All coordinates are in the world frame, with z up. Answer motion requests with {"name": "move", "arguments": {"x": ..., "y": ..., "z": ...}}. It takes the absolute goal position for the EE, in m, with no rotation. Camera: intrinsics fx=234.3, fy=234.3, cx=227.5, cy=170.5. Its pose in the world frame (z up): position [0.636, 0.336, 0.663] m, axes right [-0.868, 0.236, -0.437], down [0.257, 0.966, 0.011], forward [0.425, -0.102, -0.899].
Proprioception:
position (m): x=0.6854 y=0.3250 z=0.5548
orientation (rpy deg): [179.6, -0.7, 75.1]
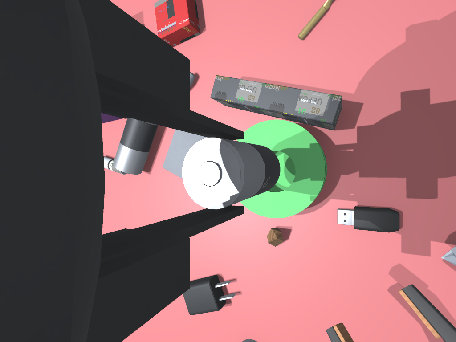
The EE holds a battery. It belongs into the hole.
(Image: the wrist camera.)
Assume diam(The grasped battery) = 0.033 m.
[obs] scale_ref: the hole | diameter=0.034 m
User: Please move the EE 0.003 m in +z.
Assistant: {"name": "move", "arguments": {"x": 0.6854, "y": 0.3250, "z": 0.5578}}
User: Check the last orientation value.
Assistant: [179.6, -0.7, 75.1]
